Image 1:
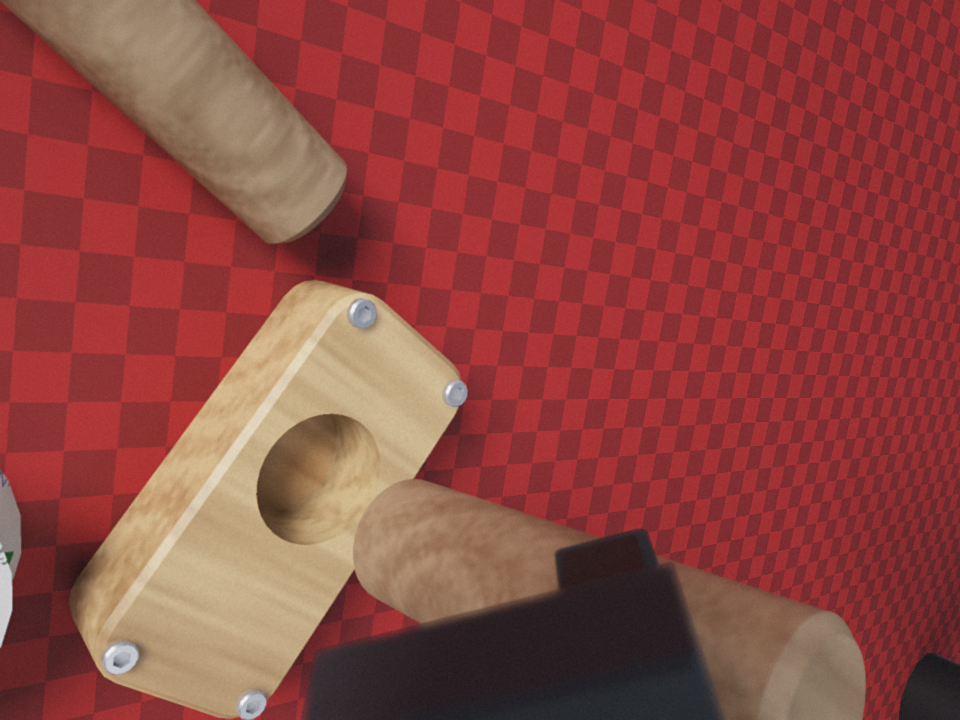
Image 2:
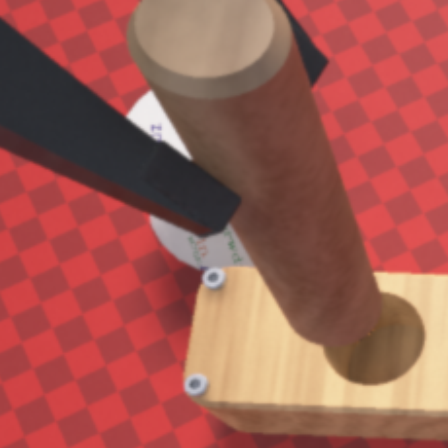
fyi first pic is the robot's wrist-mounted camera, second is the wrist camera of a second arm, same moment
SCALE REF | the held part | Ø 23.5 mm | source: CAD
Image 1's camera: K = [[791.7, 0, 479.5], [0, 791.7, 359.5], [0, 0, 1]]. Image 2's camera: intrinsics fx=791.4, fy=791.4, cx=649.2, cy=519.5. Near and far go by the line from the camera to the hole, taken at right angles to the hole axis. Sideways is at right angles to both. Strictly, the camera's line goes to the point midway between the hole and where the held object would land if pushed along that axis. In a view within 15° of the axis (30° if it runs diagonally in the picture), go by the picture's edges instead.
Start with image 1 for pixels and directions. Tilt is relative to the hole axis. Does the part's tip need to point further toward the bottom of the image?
No

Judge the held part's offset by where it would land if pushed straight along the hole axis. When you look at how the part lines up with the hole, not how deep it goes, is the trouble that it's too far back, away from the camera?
Yes
